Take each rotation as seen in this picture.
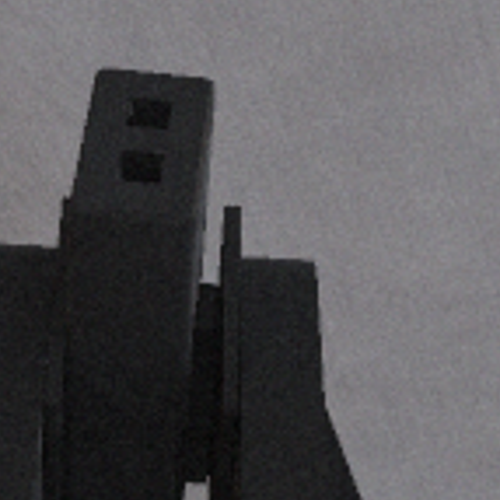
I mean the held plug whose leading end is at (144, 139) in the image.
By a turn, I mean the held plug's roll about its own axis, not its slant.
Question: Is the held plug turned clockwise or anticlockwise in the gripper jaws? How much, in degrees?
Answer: Clockwise, 5°
